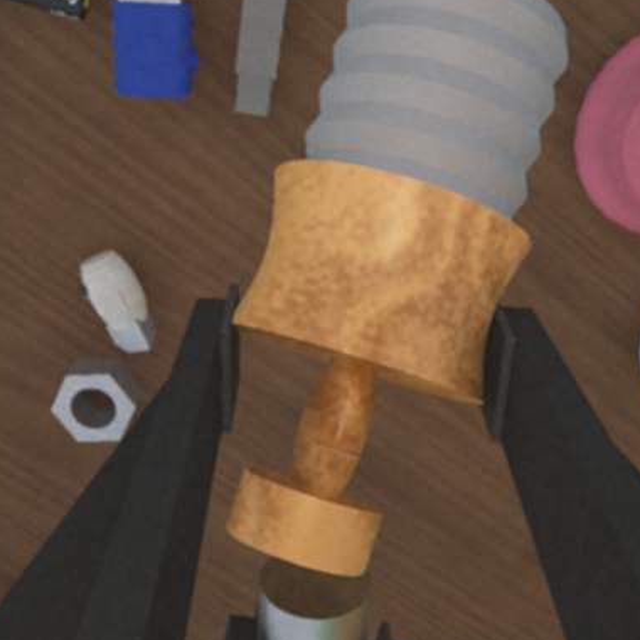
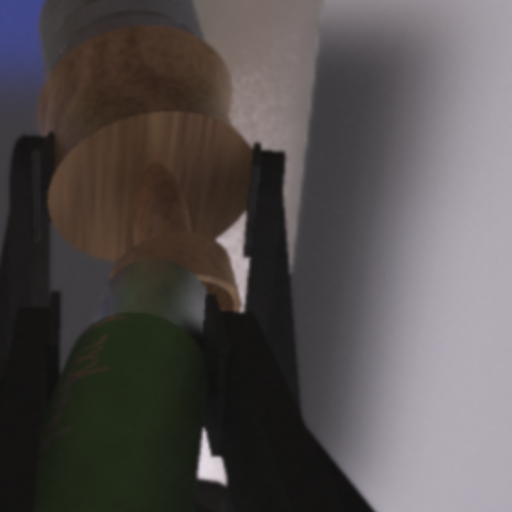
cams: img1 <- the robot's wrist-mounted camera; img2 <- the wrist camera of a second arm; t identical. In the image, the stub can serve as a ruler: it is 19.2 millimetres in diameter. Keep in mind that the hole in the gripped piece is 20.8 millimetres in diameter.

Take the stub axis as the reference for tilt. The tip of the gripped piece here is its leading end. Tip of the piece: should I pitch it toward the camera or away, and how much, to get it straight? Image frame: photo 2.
Toward, 27°
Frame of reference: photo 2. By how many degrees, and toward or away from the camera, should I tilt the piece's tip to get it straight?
27 degrees, toward the camera.
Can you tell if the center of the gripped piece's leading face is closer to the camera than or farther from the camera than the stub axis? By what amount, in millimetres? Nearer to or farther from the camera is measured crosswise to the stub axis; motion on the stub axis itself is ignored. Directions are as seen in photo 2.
Farther, 4.8 mm
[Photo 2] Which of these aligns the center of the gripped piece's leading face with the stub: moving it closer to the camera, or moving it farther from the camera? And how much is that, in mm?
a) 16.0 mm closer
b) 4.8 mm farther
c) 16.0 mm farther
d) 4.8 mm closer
d
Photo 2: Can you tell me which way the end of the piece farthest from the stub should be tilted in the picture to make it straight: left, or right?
Right
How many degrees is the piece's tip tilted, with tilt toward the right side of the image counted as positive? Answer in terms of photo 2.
20°
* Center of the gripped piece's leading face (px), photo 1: (294,549)
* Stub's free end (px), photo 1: (315,579)
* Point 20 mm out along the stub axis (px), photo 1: (319,484)
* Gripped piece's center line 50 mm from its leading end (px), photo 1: (386,257)
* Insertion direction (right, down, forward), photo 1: [-0.02, 0.89, 0.45]
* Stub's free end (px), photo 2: (155,310)
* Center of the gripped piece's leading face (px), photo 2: (179,315)
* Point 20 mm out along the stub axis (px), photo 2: (166,269)
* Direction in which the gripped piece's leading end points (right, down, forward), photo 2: [0.11, 0.81, -0.58]
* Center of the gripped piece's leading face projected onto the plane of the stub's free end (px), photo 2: (174,339)
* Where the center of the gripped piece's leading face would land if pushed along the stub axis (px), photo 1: (293,600)
